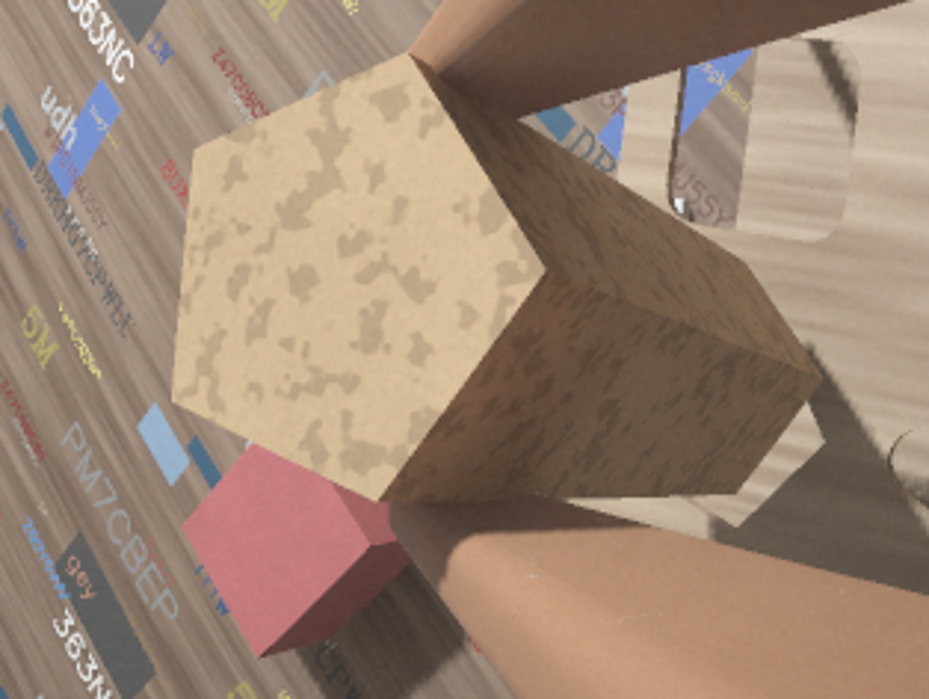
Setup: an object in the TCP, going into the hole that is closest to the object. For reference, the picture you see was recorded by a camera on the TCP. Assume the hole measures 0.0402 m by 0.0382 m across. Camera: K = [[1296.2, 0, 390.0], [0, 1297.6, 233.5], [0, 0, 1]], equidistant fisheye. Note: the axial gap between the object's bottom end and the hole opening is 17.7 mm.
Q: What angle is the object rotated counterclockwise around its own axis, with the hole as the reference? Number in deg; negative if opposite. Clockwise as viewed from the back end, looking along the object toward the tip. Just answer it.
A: 10.1
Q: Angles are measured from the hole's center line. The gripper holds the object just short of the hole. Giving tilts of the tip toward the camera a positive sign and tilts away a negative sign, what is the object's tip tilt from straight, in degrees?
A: -10.4°
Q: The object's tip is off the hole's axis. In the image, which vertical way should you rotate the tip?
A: Up
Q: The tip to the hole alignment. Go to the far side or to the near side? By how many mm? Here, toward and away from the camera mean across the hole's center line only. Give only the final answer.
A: far side, 7 mm
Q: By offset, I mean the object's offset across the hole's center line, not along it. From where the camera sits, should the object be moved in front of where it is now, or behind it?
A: behind
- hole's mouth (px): (719, 418)
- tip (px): (705, 377)
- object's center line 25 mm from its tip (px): (660, 364)
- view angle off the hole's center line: 25.2°
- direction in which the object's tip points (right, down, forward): [0.50, 0.18, 0.85]
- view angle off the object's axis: 16.5°
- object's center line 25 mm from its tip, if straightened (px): (636, 385)
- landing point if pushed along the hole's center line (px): (747, 371)
